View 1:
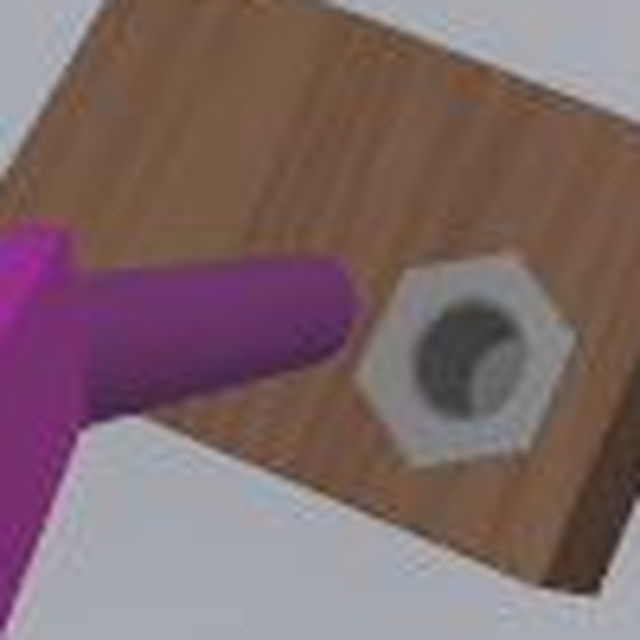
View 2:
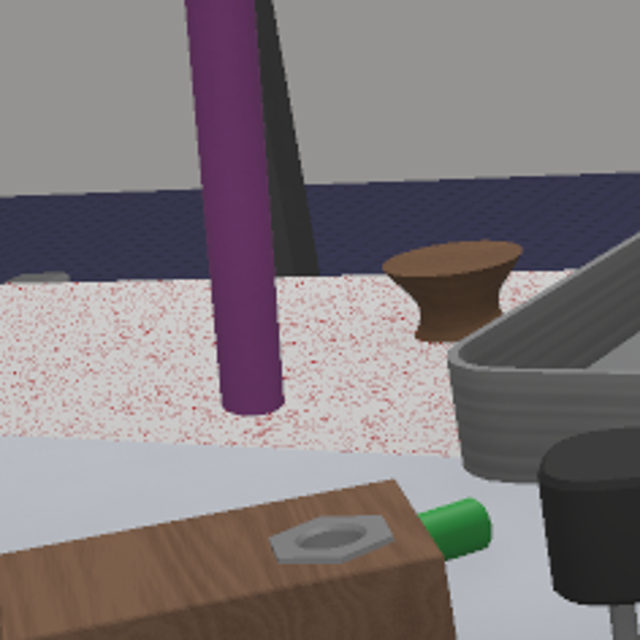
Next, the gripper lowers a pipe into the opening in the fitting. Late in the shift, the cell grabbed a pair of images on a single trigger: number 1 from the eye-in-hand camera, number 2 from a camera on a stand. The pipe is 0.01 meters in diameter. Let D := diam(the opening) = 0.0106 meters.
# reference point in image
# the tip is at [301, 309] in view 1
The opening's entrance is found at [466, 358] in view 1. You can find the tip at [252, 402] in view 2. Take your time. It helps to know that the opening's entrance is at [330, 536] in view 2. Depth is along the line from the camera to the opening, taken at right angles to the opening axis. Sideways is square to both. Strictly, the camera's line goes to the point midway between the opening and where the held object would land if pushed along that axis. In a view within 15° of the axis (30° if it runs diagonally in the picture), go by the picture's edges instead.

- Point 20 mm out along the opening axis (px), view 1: [415, 328]
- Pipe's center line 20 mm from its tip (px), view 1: [221, 324]
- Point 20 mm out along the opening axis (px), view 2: [310, 421]
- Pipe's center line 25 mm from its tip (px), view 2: [240, 255]
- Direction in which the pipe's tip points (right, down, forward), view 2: [-0.04, 0.84, 0.54]
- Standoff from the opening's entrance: 25.5 mm
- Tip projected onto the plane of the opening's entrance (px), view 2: [281, 550]
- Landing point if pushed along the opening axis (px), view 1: [378, 349]
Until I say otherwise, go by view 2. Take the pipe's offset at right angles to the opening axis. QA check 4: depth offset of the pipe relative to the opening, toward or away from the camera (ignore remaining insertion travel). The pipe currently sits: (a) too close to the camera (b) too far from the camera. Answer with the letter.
a
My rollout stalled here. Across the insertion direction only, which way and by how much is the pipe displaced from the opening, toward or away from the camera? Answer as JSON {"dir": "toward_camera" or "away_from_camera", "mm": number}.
{"dir": "toward_camera", "mm": 3.1}
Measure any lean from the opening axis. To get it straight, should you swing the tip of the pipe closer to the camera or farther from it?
closer
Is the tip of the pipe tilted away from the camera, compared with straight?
Yes
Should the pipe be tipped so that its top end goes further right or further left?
left
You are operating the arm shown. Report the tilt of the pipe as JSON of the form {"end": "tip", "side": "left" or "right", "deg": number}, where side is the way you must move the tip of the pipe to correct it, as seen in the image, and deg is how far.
{"end": "tip", "side": "right", "deg": 5.5}
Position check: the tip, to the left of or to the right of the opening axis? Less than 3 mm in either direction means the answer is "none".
Left
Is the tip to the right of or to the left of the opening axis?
Left
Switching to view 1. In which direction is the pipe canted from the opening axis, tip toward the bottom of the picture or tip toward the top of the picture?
Up
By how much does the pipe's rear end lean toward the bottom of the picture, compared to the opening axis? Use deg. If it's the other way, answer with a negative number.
+10.2
